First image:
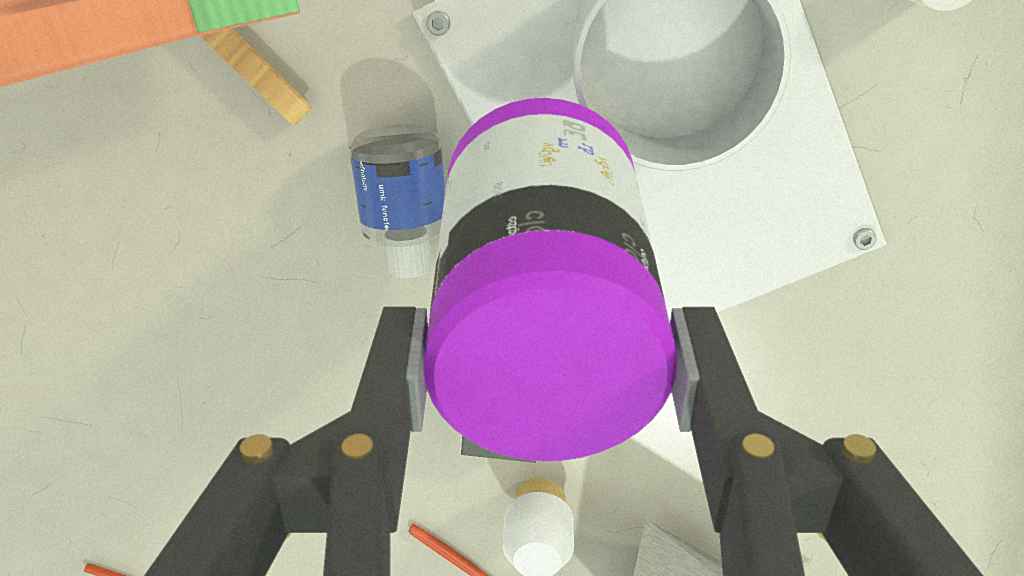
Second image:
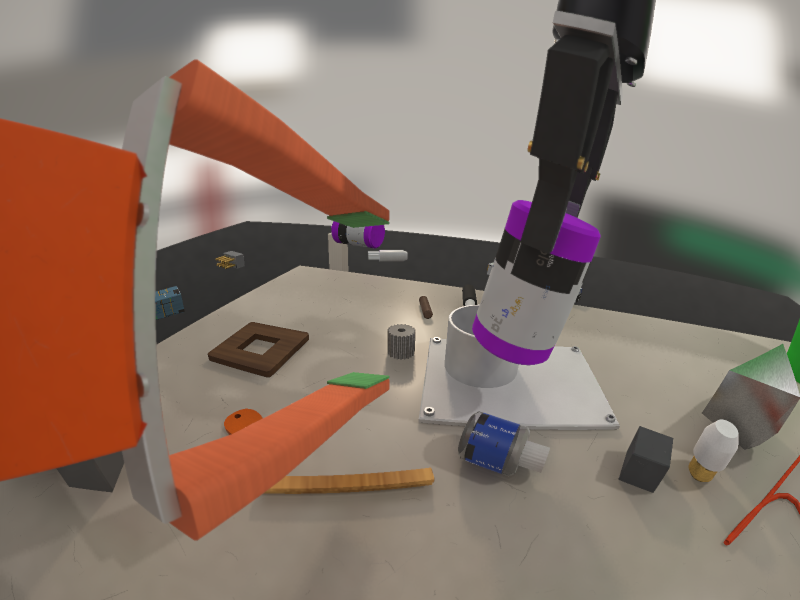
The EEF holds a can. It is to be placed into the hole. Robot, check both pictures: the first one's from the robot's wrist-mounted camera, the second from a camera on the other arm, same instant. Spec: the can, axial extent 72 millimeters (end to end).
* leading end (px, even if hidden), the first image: (540, 181)
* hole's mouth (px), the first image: (681, 67)
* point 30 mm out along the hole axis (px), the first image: (698, 96)
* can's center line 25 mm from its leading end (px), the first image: (543, 236)
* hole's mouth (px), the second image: (487, 320)
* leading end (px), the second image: (510, 341)
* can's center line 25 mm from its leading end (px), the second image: (526, 301)
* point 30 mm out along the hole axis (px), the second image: (493, 276)
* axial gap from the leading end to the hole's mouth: 7.7 mm
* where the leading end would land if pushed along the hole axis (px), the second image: (508, 354)
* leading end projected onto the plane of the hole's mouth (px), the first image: (541, 171)
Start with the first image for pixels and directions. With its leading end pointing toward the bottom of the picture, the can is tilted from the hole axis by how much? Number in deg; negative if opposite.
-11
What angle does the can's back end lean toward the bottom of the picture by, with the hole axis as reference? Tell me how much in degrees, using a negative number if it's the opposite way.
11
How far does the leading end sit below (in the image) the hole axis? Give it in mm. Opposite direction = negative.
26.3
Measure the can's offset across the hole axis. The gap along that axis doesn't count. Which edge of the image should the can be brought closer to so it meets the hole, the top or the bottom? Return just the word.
top
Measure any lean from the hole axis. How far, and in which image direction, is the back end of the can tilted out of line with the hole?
3° to the right
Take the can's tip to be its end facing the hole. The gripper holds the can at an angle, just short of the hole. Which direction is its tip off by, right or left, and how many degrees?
Left, 3 degrees
